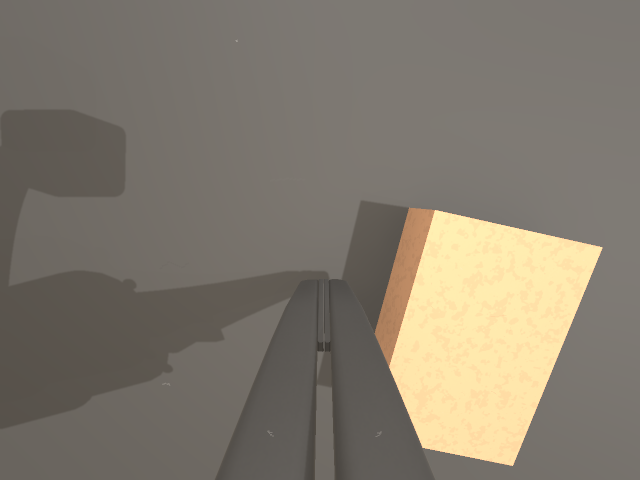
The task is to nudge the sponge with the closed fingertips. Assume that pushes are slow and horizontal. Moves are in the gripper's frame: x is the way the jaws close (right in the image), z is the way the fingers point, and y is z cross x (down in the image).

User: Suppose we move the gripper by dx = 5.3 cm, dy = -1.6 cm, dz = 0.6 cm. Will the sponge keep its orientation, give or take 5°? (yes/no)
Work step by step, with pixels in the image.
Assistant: The push goes from [323, 283] to [447, 243].
In the image, it goes mostly right.
The center of mass is at [458, 330]. Projected to the push's height, it's at [452, 325].
The push's line passes above the center of mass.
Pushing right, above the center of mass, turns it clockwise.
Answer: no
